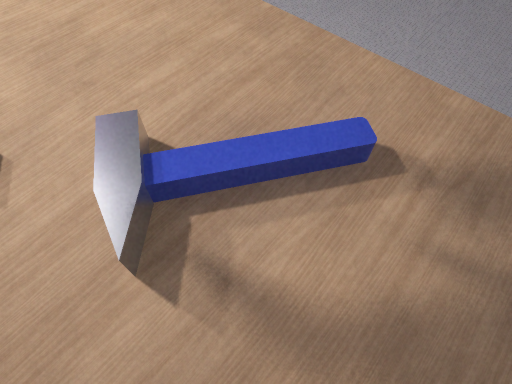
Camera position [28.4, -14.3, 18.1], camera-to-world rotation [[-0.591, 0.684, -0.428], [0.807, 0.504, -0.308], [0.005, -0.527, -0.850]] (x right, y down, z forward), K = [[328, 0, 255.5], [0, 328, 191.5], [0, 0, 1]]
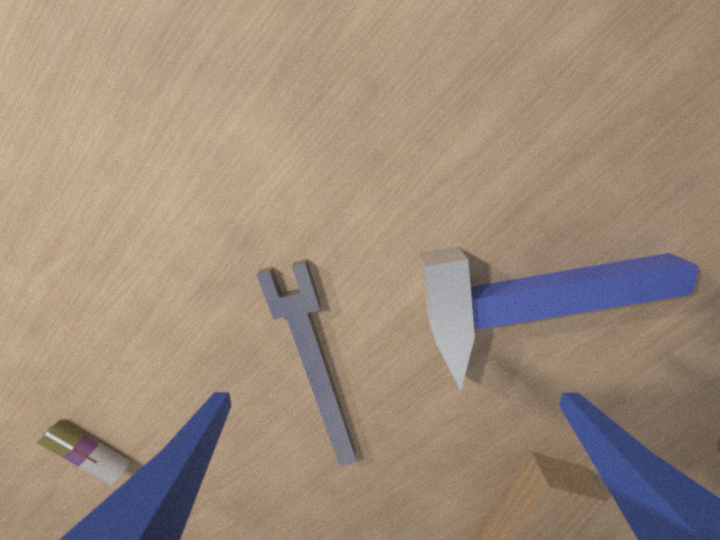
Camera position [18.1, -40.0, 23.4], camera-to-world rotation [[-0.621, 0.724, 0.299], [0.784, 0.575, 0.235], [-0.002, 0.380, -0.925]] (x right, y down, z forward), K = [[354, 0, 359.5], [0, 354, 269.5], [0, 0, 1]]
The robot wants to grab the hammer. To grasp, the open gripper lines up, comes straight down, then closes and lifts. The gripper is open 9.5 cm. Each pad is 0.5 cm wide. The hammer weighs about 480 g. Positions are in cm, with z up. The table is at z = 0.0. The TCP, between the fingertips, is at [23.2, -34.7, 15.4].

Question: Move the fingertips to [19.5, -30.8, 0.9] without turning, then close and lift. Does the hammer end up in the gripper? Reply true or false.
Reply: false

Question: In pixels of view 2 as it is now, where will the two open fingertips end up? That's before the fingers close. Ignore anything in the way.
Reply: [385, 235] and [529, 235]

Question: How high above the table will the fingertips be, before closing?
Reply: 0.9 cm

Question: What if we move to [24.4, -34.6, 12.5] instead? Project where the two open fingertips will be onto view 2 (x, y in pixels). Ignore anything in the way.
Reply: [242, 362] and [497, 362]

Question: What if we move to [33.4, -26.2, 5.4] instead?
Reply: [310, 445] and [448, 445]
